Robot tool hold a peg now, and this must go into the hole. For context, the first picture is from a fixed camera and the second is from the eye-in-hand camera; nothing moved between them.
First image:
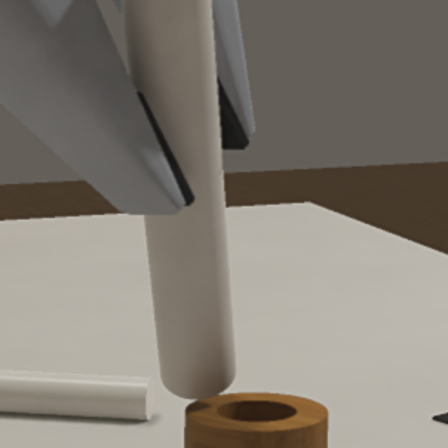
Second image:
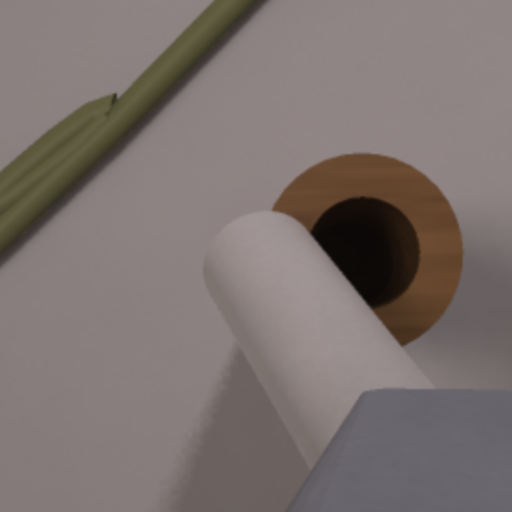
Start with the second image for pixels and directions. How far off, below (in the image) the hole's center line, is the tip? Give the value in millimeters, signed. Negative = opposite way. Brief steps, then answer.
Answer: Tip at (260, 264), hole at (363, 253)
Gap along the axis ≈ 4.6 mm
Pushed straight in, it lands at (261, 265)
Its miss has a component of 12.7 px down in the image
Scale that way ≈ 9.07 px/mm
Offset = 12.7 / 9.07 = 1.4 mm
So: 1.4
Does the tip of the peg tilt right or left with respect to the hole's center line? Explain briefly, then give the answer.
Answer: Tip at (260, 264)
20 mm back along its center line: (323, 356)
If it were straight, that would be at (252, 256)
The difference has a component of 71.6 px right
At about 11.23 px/mm, that's 71.6 / 11.23 = 6.4 mm
Its rear end leans asin(6.4 / 20) = 19° that way, so its tip points left
So: Left
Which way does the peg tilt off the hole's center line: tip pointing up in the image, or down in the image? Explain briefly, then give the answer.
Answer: Tip at (260, 264)
20 mm back along its center line: (323, 356)
If it were straight, that would be at (252, 256)
The difference has a component of 99.9 px down in the image
At about 11.15 px/mm, that's 99.9 / 11.15 = 9.0 mm
Its rear end leans asin(9.0 / 20) = 27° that way, so its tip points up in the image
So: Up
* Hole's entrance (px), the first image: (256, 410)
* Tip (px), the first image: (198, 371)
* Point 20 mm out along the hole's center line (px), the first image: (259, 285)
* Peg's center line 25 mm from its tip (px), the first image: (188, 258)
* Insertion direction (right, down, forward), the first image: [-0.02, 0.99, 0.12]
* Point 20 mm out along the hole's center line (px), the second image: (375, 244)
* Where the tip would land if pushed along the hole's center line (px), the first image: (197, 399)
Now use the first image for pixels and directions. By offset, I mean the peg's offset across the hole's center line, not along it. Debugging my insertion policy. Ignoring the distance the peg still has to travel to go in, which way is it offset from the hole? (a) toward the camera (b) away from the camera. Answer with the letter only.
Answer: b
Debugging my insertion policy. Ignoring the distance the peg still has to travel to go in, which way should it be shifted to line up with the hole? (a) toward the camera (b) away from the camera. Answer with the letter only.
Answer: a
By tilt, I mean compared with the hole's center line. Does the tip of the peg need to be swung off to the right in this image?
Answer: No.
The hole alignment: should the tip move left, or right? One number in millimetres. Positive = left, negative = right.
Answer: -9.3
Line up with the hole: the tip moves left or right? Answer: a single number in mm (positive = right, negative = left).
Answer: 9.3
